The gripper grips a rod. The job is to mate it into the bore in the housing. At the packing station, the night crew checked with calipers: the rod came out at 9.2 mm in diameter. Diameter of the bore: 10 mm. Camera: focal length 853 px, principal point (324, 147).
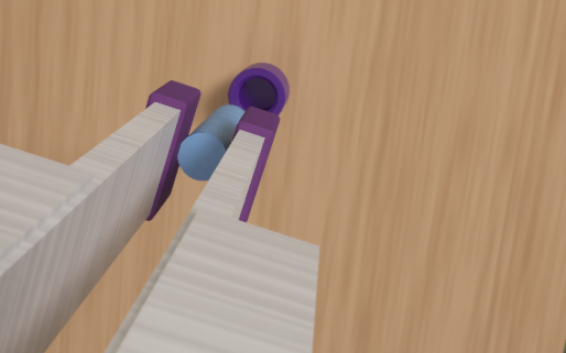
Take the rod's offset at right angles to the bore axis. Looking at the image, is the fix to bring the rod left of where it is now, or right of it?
The fix is to bring it right.
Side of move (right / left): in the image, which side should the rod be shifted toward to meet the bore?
Right
